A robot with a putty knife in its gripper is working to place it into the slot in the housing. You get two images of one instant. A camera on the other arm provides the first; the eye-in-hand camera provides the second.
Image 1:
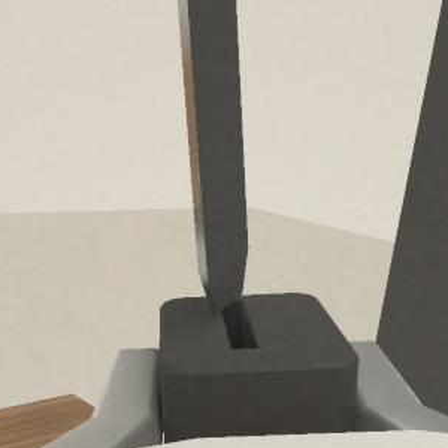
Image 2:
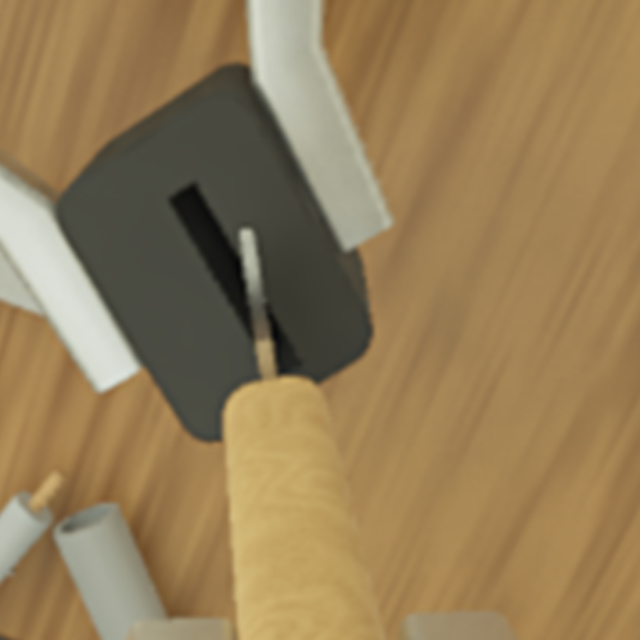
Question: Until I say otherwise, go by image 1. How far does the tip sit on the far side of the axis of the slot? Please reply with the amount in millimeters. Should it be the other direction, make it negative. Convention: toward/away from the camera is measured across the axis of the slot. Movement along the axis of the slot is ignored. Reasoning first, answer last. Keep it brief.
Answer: Tip at (228,303), slot at (236,321)
Gap along the axis ≈ 2.0 mm
Pushed straight in, it lands at (228,314)
Its miss has a component of 7.8 px to the far side
Scale that way ≈ 1.62 px/mm
Offset = 7.8 / 1.62 = 4.8 mm
Answer: +4.8
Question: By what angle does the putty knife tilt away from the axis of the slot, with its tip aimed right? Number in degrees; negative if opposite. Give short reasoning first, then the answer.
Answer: Tip at (228,303)
30 mm back along its center line: (217,124)
If it were straight, that would be at (224,123)
The difference has a component of 7.3 px left
At about 6.05 px/mm, that's 7.3 / 6.05 = 1.2 mm
Its tail end leans asin(1.2 / 30) = 2° that way, so its tip points right
Answer: +2
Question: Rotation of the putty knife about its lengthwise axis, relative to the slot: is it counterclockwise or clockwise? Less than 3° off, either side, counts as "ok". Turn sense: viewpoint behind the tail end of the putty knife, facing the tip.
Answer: clockwise
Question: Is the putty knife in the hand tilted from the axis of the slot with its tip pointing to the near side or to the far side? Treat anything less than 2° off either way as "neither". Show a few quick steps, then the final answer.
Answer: If it were straight, the putty knife would be seen about 74° from end-on
It's seen about 78° from end-on
Its tail end leans 78 - 74 = 4° to the far side, so its tip points to the near side
Answer: near side
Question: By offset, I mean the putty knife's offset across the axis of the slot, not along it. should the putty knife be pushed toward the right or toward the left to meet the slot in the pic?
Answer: toward the right
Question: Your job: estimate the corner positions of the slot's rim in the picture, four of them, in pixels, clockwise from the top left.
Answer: (218,300), (241,299), (258,347), (231,348)
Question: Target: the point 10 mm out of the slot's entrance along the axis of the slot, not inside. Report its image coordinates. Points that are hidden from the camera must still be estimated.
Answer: (235,265)
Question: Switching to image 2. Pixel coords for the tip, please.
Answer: (260,312)
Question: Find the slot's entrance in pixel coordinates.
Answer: (236,283)
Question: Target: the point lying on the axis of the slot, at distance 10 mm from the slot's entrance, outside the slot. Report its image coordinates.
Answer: (233,297)
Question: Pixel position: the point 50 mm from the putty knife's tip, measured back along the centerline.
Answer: (277,417)
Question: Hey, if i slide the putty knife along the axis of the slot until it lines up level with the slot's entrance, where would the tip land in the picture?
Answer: (260,309)
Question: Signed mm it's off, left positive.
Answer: -3.5 mm
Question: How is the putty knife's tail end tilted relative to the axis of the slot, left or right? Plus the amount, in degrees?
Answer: right, 4°
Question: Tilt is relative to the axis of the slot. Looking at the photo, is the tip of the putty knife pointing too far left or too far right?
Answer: It's pointing too far left.
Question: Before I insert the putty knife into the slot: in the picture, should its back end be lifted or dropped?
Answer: Lifted
